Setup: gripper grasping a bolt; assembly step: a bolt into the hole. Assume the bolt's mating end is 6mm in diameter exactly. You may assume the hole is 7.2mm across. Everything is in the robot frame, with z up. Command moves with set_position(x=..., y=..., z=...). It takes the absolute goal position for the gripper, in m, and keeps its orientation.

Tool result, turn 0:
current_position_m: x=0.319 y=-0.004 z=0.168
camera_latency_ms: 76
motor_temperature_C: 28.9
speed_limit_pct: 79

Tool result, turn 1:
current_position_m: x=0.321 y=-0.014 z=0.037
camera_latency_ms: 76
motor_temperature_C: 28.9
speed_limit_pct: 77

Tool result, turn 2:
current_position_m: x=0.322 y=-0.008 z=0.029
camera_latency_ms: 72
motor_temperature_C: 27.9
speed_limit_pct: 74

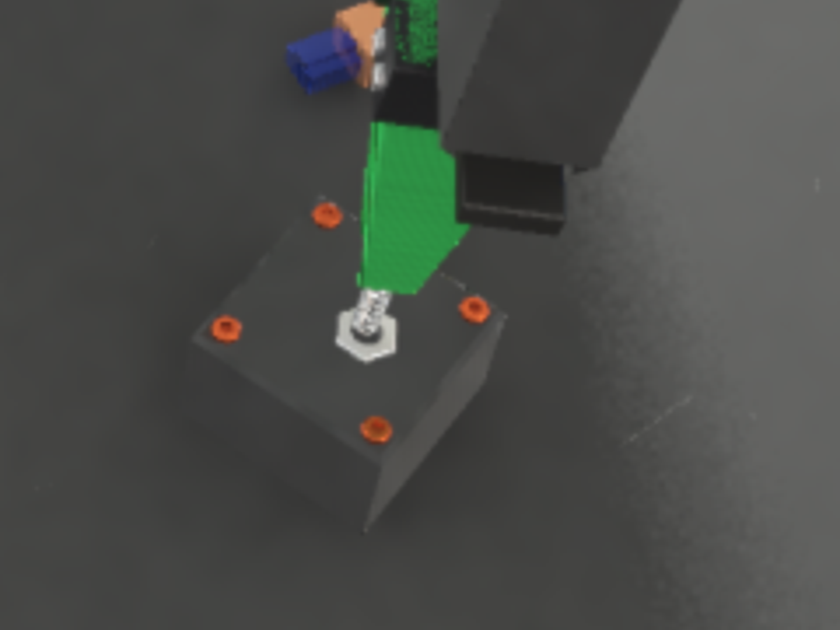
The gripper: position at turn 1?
x=0.321 y=-0.014 z=0.037

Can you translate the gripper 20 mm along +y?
set_position(x=0.322, y=0.012, z=0.029)

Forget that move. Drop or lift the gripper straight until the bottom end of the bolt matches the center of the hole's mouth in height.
set_position(x=0.322, y=-0.008, z=0.029)
